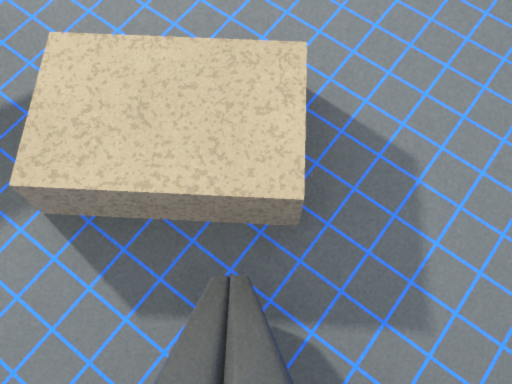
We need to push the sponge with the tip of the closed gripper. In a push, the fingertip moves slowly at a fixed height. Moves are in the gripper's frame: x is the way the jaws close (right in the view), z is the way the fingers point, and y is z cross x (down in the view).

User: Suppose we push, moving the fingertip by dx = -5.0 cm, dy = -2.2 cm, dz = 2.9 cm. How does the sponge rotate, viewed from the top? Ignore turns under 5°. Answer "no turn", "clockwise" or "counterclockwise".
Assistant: clockwise
